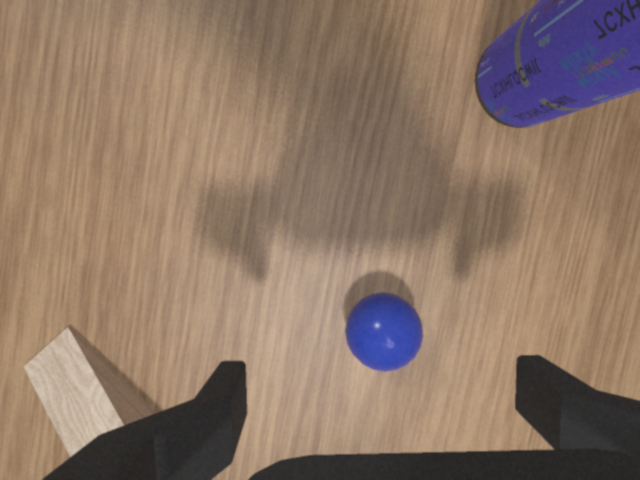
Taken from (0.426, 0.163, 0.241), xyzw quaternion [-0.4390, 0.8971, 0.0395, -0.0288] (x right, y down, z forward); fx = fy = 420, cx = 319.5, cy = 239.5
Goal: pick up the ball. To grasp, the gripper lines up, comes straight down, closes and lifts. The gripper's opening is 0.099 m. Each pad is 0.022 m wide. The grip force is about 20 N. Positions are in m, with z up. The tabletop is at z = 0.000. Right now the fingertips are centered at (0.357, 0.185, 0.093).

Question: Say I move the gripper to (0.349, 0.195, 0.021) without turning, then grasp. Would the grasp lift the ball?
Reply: Yes
